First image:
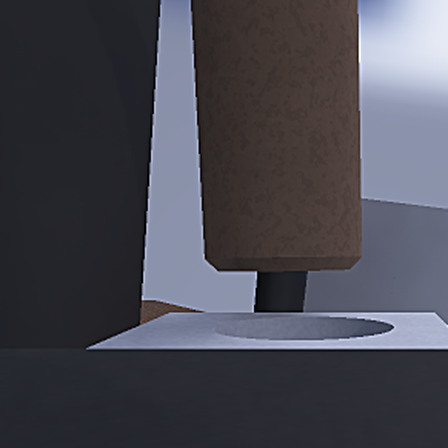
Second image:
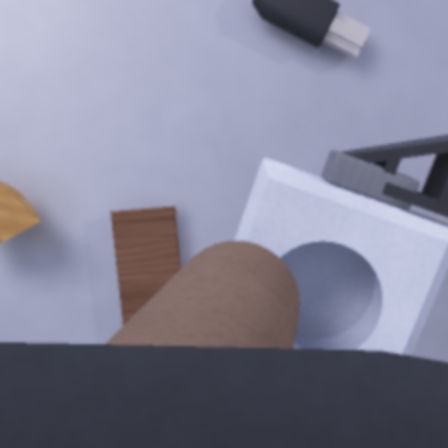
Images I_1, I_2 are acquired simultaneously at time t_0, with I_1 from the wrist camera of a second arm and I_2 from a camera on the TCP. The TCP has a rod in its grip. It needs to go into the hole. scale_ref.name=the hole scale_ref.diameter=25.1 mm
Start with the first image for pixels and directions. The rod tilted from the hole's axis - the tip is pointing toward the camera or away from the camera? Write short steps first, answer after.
If it were straight, the rod would be seen about 87° from end-on
It's seen about 89° from end-on
Its tail end leans 89 - 87 = 2° away from the camera, so its tip points toward the camera
=> toward
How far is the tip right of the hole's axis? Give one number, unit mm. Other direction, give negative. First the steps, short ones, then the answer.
Tip at [284, 270], hole at [304, 326]
Gap along the axis ≈ 6.9 mm
Pushed straight in, it lands at [285, 313]
Its miss has a component of 18.3 px left
Scale that way ≈ 6.64 px/mm
Offset = 18.3 / 6.64 = 2.8 mm
=> -2.8
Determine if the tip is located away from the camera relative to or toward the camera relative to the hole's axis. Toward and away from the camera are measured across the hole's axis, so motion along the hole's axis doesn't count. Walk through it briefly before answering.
Tip at [284, 270], hole at [304, 326]
Gap along the axis ≈ 6.9 mm
Pushed straight in, it lands at [285, 313]
Its miss has a component of 13.4 px away from the camera
Scale that way ≈ 0.8 px/mm
Offset = 13.4 / 0.8 = 16.8 mm
=> away
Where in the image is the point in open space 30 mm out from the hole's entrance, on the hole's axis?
[300, 99]
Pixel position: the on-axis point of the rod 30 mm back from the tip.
[277, 71]
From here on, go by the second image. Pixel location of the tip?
[237, 301]
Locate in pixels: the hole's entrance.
[321, 301]
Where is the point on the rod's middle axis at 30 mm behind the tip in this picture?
[218, 337]
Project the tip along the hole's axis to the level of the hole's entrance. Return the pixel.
[240, 294]
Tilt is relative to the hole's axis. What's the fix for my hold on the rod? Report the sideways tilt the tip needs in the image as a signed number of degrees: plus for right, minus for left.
-3°
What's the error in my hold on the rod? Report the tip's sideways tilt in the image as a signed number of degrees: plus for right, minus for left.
3°
